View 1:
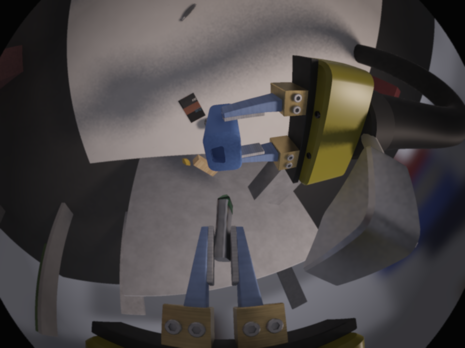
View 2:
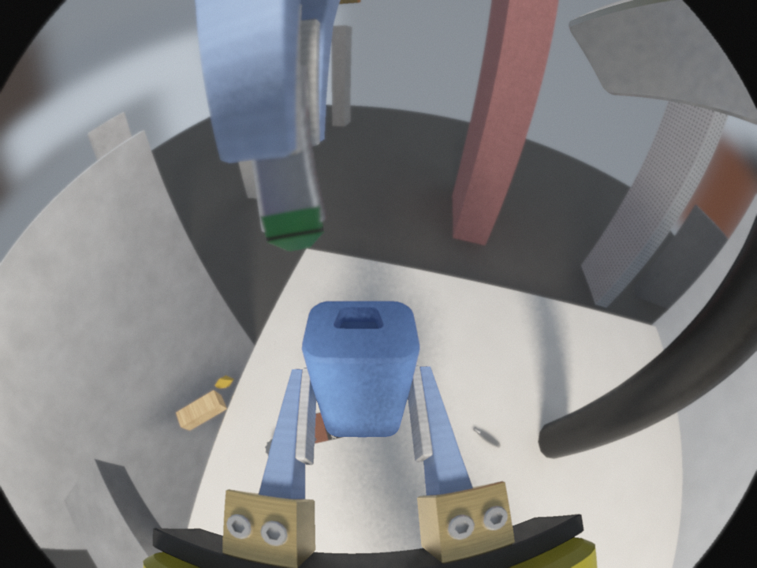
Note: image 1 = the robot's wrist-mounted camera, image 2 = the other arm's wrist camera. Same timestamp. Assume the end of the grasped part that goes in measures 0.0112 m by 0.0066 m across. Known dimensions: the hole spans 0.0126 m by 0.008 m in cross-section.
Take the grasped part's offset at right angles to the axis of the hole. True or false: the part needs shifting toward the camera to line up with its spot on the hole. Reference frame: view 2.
False

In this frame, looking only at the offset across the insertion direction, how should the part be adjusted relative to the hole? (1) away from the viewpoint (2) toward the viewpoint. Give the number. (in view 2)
1

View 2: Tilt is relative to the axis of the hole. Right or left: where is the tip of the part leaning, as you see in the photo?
right

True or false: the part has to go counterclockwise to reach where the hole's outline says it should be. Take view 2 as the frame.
False.

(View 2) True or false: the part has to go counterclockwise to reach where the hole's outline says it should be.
False.

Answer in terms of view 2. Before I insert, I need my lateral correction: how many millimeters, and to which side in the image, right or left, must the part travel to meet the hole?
11.9 mm, right

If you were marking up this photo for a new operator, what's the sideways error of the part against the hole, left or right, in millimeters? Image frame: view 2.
Left, 11.9 mm

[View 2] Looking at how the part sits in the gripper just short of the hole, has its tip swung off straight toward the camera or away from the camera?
Its tip has swung 6° toward the camera.

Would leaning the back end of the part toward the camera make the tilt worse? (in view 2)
No
